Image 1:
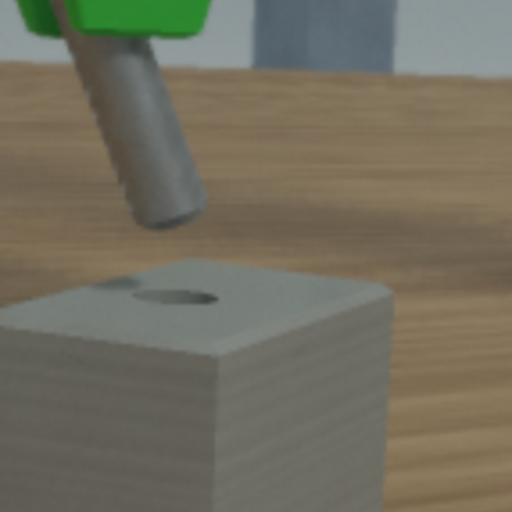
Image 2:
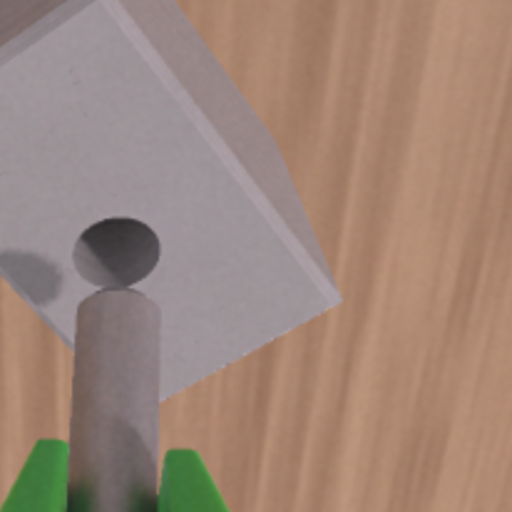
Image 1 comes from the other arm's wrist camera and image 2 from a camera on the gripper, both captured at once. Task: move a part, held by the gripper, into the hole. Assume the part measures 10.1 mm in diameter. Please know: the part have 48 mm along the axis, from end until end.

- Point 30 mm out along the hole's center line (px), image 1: (183, 76)
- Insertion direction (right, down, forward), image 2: [-0.03, -0.62, 0.79]
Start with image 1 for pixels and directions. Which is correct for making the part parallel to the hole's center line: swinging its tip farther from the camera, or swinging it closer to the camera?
Closer
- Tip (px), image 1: (176, 222)
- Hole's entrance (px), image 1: (175, 297)
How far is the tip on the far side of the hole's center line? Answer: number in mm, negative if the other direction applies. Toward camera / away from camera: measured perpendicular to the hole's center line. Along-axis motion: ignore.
+0.9
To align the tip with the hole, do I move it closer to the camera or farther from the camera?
Closer
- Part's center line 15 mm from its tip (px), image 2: (114, 412)
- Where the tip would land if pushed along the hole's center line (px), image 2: (109, 252)
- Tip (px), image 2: (119, 301)
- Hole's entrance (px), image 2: (116, 253)
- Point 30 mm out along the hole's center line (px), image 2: (149, 415)
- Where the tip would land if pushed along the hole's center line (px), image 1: (173, 295)
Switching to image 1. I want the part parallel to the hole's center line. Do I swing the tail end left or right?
Right
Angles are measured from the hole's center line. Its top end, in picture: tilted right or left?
left
